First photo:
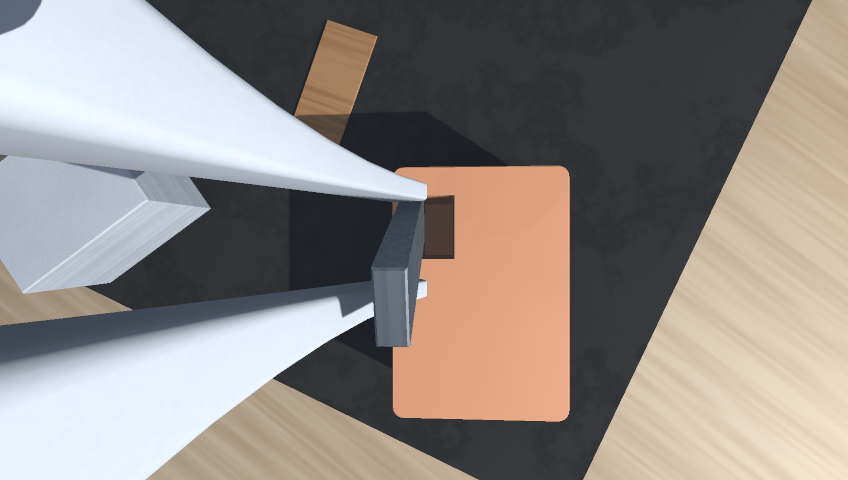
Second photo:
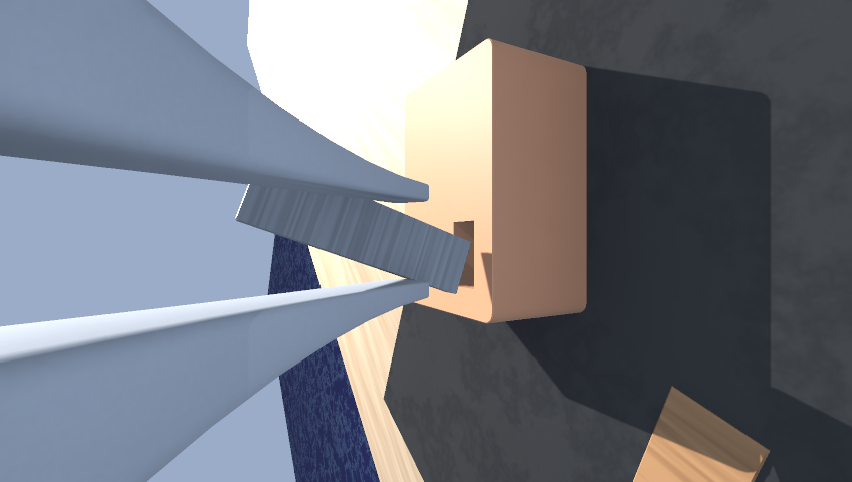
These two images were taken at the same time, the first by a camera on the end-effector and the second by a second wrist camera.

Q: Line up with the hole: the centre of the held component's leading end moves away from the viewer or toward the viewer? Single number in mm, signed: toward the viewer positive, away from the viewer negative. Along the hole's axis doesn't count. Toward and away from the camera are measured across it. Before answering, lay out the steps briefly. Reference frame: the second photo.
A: Tip at [458, 267], hole at [463, 254]
Gap along the axis ≈ 6.3 mm
Pushed straight in, it lands at [476, 267]
Its miss has a component of 12.5 px toward the viewer
Scale that way ≈ 1.87 px/mm
Offset = 12.5 / 1.87 = 6.7 mm
Final answer: -6.7

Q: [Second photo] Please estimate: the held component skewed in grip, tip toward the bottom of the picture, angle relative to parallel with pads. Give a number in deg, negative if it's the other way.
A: 19

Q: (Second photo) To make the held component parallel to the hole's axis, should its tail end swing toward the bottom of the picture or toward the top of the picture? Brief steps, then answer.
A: Tip at [458, 267]
50 mm back along its center line: [292, 204]
If it were straight, that would be at [280, 274]
The difference has a component of 70.1 px toward the top of the picture
At about 4.23 px/mm, that's 70.1 / 4.23 = 16.6 mm
Its tail end leans asin(16.6 / 50) = 19° that way, so its tip points toward the bottom of the picture
Final answer: down

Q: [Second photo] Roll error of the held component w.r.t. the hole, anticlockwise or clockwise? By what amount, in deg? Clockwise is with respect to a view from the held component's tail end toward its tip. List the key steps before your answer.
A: Across its tip, its midline runs from [451, 292] to [465, 243]
Matched to the hole, that would run from [451, 292] to [465, 243]
So it's rolled about 0°
Final answer: 0°

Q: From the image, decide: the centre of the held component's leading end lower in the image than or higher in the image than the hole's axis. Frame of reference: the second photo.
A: lower

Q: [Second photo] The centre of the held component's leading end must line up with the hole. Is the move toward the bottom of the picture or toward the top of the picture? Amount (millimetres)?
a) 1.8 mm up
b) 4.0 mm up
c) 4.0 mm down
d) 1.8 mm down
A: b
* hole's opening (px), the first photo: [436, 227]
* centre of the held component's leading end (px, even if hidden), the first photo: [414, 215]
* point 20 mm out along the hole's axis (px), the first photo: [435, 224]
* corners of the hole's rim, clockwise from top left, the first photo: [419, 195], [454, 195], [454, 259], [419, 258]
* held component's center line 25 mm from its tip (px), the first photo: [407, 241]
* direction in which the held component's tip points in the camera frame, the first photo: [0.05, -0.33, 0.94]
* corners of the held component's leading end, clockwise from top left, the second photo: [460, 243], [471, 243], [456, 293], [447, 291]
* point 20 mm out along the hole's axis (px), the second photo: [406, 255]
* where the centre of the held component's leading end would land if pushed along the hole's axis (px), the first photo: [415, 216]
